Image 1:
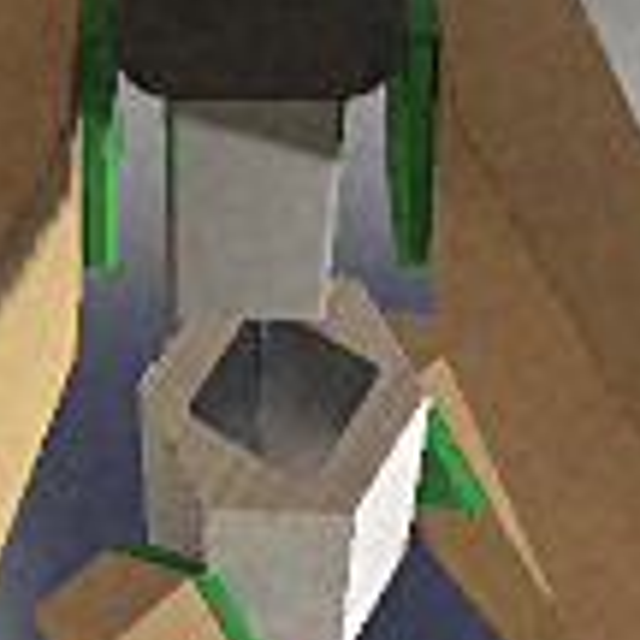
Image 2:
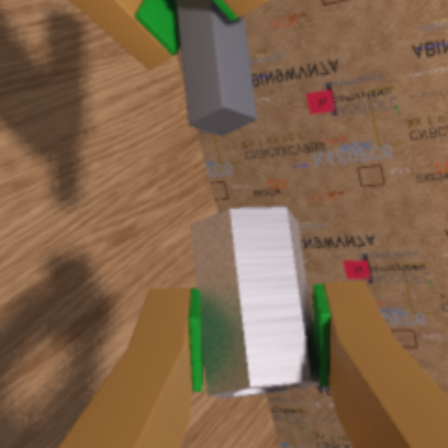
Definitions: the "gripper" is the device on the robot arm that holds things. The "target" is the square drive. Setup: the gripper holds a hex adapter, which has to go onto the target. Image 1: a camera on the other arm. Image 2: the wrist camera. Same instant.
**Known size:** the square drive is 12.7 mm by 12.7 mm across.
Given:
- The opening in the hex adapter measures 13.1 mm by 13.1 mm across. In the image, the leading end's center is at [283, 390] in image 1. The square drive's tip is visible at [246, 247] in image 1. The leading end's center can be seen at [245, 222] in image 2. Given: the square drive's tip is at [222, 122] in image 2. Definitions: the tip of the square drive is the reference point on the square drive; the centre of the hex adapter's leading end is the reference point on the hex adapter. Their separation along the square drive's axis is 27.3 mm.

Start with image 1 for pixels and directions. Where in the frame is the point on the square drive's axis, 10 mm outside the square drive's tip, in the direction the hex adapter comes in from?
[244, 301]
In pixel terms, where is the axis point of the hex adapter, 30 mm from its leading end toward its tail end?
[278, 514]
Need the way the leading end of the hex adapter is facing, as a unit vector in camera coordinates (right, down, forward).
[0.00, -0.63, -0.78]
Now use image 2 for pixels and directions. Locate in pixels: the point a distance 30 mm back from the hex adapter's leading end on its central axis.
[260, 350]
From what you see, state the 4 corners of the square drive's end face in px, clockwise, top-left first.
[186, 125], [223, 106], [258, 119], [222, 136]
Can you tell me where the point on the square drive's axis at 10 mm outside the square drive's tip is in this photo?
[227, 159]
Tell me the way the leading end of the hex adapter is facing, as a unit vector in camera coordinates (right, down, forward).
[-0.12, -0.94, 0.31]
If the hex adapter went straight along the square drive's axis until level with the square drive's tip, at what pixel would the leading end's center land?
[232, 116]
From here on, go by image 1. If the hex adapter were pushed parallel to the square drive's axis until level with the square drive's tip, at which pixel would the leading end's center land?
[293, 253]
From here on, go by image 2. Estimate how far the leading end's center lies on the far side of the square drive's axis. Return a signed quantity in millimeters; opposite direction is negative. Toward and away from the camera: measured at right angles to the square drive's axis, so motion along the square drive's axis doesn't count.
-2.8
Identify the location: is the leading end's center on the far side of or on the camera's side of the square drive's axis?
camera's side
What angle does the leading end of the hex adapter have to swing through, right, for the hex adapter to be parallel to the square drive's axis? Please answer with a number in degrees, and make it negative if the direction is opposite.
0.3
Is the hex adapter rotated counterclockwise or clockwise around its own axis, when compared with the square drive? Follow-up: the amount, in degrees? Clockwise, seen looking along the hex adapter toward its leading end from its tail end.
counterclockwise, 32.6 degrees
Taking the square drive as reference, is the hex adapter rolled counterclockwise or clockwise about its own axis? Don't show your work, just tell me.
counterclockwise
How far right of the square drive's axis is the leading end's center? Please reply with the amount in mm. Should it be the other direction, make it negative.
2.6
